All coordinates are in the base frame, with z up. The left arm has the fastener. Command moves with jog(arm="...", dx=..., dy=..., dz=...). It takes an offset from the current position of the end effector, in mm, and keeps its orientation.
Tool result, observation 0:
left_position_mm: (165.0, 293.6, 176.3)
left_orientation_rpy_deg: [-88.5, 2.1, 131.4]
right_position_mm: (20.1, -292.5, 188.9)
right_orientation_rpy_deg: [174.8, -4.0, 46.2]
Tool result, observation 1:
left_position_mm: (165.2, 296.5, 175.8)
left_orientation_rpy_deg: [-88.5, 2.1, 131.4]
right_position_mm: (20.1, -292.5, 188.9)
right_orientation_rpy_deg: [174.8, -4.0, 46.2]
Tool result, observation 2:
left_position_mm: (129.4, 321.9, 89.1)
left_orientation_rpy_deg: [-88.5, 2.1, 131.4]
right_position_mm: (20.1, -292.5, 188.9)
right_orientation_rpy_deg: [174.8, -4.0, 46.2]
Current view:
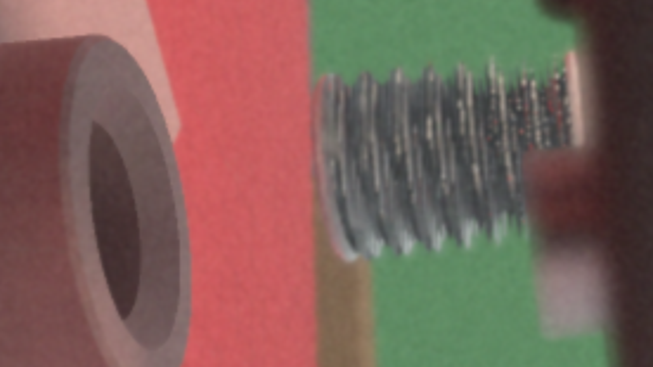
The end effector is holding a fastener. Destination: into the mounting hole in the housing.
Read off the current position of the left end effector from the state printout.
(129.4, 321.9, 89.1)
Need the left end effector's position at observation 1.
(165.2, 296.5, 175.8)
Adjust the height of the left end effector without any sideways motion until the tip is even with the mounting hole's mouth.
jog(arm="left", dx=0.0, dy=0.0, dz=-12.7)
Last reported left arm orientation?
[-88.5, 2.1, 131.4]
